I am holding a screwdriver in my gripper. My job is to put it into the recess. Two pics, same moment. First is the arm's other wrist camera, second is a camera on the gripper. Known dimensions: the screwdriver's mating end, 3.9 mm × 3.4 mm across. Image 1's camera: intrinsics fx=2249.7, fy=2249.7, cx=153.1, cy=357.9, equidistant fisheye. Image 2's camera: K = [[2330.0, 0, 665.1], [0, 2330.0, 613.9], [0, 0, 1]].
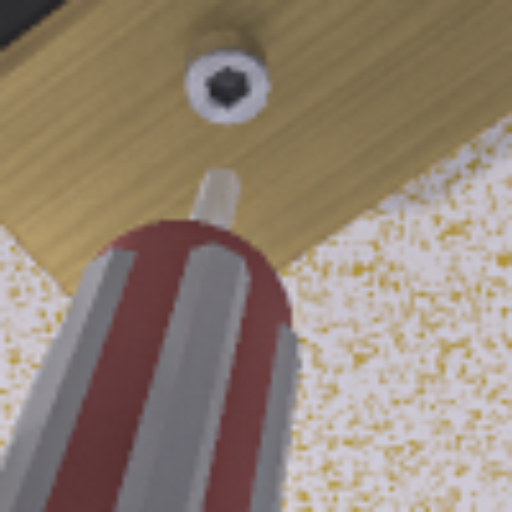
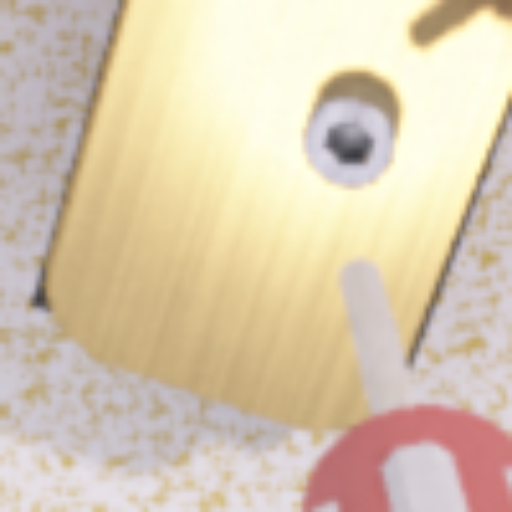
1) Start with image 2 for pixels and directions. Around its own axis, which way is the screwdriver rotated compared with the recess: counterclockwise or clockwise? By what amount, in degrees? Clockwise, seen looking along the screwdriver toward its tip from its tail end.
Unclear from this view: probably between 11 degrees counterclockwise and 44 degrees counterclockwise. A closer look or another angle would help.
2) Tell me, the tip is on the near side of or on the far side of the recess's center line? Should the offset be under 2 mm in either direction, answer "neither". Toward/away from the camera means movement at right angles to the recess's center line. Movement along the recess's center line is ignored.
neither
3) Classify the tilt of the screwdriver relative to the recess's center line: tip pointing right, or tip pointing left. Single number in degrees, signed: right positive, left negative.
-12
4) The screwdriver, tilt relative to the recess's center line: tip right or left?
Left
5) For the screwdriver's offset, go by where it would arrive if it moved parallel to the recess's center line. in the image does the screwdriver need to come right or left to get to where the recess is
left
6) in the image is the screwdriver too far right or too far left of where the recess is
too far right
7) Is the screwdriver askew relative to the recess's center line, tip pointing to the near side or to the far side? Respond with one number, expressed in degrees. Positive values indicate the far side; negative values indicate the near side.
-1
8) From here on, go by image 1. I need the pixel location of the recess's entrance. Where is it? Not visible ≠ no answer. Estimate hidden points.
(228, 88)
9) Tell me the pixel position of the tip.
(221, 183)
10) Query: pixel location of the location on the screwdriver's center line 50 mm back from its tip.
(168, 376)
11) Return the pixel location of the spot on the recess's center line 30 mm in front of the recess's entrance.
(245, 216)
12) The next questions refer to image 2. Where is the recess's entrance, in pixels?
(348, 146)
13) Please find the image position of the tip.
(359, 274)
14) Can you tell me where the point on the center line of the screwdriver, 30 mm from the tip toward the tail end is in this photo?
(404, 447)
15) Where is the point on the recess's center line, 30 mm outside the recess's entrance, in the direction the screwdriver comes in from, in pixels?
(317, 264)
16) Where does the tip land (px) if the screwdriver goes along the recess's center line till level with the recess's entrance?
(384, 160)
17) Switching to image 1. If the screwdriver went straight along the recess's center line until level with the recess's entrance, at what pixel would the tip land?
(207, 63)
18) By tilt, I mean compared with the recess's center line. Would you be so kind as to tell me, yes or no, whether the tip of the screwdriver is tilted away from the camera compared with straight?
Yes
